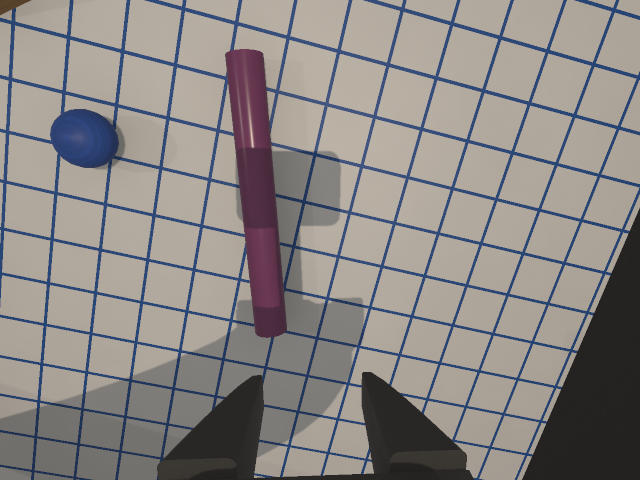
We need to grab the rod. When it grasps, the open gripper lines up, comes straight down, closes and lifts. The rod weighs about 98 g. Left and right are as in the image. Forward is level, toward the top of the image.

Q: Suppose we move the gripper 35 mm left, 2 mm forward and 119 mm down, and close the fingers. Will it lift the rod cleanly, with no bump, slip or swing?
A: No
